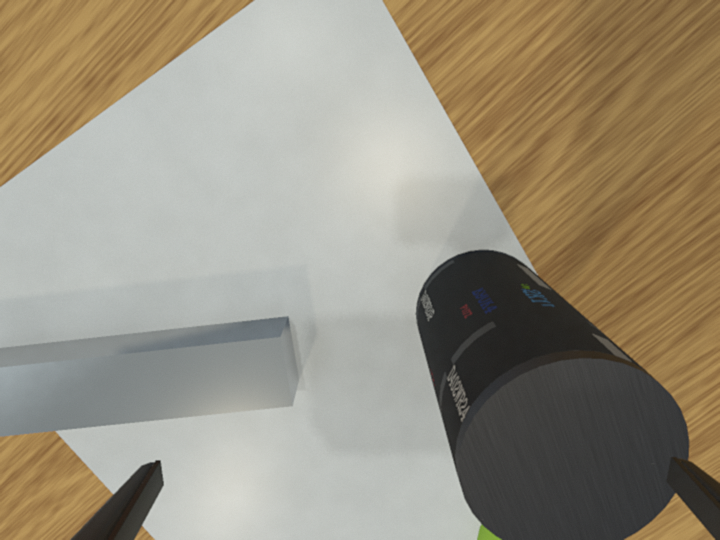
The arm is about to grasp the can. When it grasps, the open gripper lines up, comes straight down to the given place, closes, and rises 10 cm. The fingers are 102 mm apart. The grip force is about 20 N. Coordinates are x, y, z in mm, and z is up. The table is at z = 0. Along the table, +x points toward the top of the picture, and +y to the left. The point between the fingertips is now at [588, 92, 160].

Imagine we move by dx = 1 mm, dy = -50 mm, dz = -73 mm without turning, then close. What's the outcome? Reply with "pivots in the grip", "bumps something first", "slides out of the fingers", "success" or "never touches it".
slides out of the fingers
